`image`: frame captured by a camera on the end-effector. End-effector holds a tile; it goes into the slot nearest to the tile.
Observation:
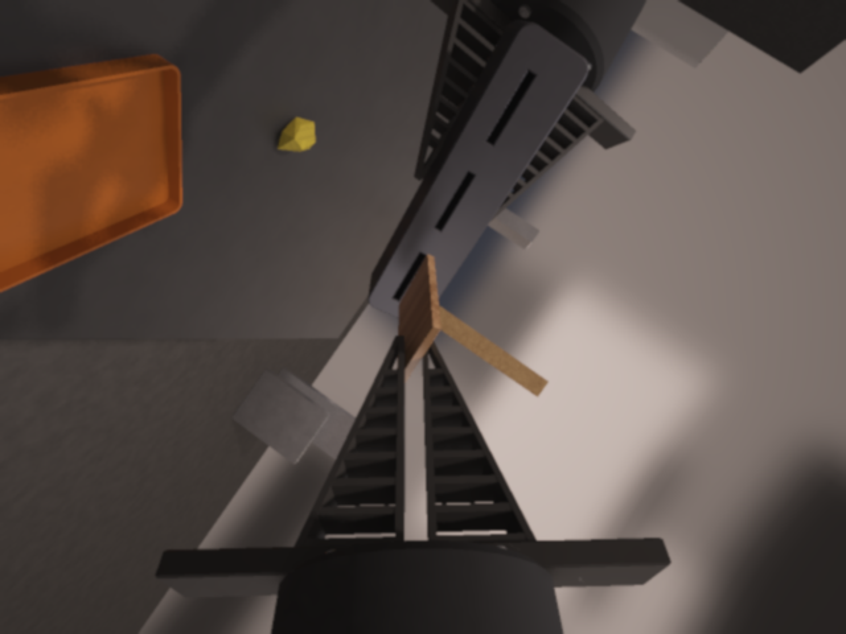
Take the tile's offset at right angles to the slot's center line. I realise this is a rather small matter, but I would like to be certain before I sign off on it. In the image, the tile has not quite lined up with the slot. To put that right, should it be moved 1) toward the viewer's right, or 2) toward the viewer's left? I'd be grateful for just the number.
2
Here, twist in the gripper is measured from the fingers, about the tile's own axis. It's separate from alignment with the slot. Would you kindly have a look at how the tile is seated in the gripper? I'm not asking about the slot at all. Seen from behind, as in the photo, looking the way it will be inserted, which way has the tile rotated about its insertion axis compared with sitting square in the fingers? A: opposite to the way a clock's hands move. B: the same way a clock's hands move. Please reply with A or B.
B
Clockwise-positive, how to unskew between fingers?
-27°
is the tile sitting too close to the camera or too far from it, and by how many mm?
too close to the camera, 6.5 mm
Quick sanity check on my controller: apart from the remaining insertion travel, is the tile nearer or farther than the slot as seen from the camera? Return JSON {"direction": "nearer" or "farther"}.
{"direction": "nearer"}
